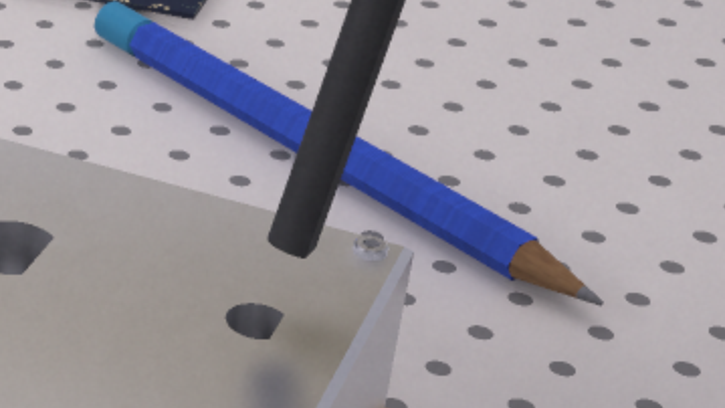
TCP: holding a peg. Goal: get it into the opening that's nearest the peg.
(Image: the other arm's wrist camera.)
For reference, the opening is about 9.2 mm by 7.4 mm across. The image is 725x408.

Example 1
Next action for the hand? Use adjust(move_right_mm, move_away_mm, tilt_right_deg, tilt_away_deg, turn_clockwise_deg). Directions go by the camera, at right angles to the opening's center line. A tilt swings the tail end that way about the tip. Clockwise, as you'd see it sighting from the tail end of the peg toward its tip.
adjust(-3.6, -2.4, -10, -14, 0)
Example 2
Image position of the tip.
(294, 247)
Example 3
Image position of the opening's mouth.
(257, 321)
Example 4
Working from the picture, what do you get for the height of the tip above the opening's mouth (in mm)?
12.0 mm
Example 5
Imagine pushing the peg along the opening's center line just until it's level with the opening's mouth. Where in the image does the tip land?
(284, 316)
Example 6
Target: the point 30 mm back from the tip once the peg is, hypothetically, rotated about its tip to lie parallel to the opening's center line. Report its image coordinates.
(322, 60)
